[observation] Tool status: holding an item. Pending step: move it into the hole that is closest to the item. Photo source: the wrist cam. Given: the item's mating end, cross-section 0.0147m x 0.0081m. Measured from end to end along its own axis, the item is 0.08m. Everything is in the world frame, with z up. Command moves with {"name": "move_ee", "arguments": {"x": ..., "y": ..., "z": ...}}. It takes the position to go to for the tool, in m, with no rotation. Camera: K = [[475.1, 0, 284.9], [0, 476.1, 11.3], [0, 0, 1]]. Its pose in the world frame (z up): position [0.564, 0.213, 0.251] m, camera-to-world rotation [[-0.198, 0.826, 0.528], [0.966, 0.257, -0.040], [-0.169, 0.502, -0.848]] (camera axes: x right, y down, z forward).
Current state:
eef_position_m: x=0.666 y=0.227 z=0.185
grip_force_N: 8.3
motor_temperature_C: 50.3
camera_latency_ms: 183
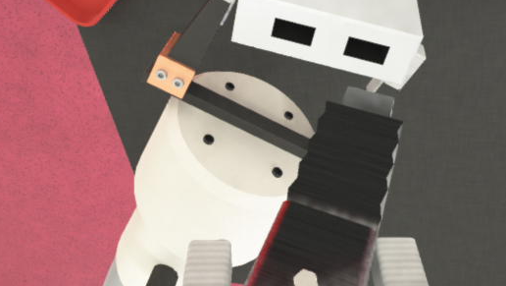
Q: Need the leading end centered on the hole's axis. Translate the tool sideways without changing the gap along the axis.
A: {"name": "move_ee", "arguments": {"x": 0.665, "y": 0.225, "z": 0.185}}
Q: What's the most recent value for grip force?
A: 8.3 N
